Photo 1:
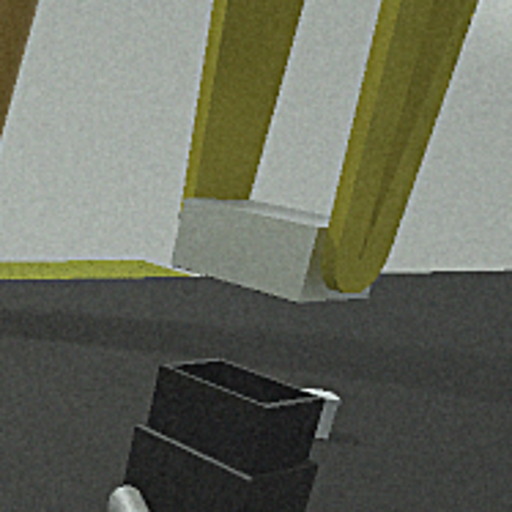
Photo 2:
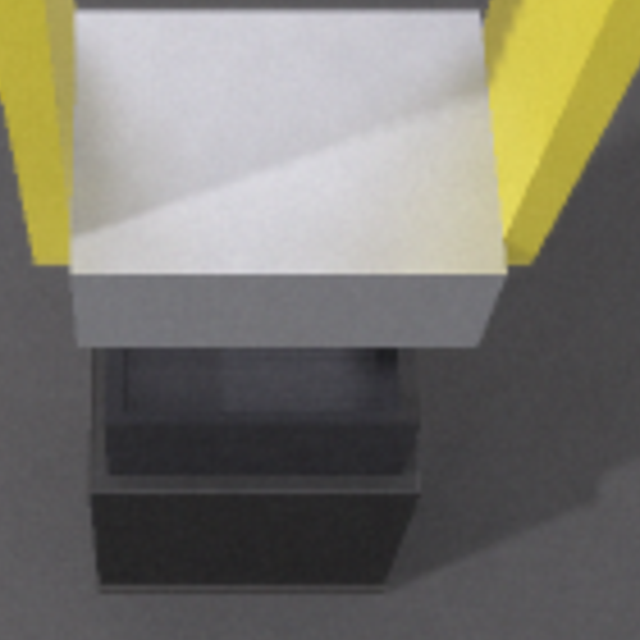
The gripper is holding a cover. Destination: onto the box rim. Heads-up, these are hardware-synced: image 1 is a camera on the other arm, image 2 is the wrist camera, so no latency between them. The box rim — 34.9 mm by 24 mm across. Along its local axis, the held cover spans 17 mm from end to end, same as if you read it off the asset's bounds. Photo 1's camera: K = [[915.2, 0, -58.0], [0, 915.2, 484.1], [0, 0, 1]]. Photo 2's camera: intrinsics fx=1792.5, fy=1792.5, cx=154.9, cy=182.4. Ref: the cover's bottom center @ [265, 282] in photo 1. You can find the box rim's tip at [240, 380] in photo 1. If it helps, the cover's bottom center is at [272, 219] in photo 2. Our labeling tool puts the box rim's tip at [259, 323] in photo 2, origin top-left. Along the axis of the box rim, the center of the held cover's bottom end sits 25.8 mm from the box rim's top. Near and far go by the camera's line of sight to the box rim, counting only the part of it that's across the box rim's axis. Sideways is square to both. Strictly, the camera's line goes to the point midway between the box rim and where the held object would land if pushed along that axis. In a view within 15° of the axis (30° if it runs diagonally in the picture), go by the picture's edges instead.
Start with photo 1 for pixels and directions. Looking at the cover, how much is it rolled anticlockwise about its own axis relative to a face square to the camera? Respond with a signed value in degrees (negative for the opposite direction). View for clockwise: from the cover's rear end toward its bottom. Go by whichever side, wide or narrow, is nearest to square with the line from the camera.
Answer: -35.0

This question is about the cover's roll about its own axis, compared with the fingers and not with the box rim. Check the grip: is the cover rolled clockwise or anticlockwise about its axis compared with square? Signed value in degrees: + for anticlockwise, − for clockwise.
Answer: 0.0

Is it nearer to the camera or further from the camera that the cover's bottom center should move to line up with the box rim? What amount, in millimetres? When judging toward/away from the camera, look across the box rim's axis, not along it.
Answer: 0.0 mm
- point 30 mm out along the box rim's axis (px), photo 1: [270, 265]
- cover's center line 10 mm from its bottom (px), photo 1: [276, 241]
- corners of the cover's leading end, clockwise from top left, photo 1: [170, 265], [239, 264], [367, 299], [297, 303]
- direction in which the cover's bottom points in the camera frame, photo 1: [-0.11, 0.91, 0.41]
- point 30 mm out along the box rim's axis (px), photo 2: [275, 200]
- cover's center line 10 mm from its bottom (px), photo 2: [278, 172]
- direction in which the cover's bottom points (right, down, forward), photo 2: [0.00, 0.47, 0.88]
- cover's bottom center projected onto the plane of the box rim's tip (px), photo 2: [259, 323]
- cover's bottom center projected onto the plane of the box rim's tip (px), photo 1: [240, 380]
